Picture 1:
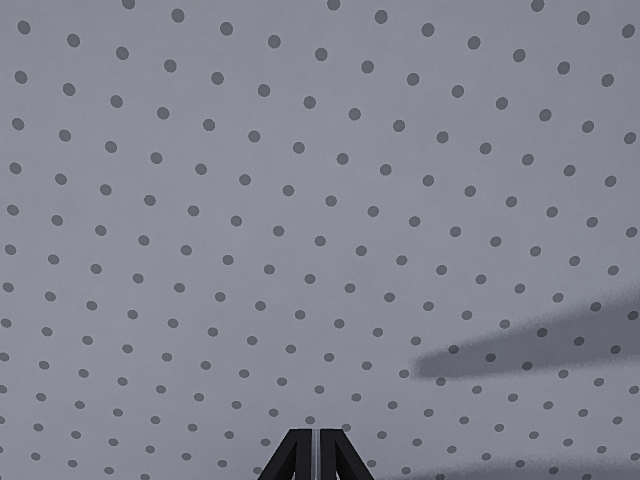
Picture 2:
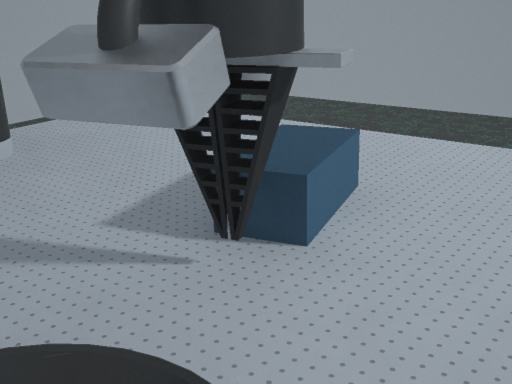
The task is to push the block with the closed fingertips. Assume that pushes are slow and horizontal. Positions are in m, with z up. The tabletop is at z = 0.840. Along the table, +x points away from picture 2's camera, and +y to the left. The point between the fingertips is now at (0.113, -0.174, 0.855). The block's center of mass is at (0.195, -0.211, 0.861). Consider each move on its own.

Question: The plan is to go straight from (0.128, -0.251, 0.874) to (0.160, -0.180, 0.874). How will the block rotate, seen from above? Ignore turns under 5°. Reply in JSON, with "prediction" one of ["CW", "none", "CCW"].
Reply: {"prediction": "CW"}

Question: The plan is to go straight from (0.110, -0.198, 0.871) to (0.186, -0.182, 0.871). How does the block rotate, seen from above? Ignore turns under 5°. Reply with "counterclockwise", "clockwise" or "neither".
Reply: clockwise

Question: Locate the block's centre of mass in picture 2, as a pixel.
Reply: (292, 176)

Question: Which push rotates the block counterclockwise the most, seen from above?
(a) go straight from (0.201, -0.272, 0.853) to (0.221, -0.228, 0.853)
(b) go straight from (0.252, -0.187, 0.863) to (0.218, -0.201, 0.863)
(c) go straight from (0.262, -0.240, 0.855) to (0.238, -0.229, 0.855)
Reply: (a)

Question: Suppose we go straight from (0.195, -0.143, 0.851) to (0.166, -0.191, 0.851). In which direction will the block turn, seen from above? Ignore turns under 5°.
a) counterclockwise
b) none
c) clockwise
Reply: a

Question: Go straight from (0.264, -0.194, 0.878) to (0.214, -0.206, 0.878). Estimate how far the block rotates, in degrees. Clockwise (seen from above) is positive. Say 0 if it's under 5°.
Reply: 16

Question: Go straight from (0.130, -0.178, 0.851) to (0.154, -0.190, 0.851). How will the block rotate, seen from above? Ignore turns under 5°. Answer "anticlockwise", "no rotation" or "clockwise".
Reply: no rotation

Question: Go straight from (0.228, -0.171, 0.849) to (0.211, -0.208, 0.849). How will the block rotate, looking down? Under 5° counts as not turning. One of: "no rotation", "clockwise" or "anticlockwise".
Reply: clockwise

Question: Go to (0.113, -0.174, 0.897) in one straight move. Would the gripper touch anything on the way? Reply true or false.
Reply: false

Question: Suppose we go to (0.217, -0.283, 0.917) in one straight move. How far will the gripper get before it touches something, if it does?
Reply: About 0.034 m
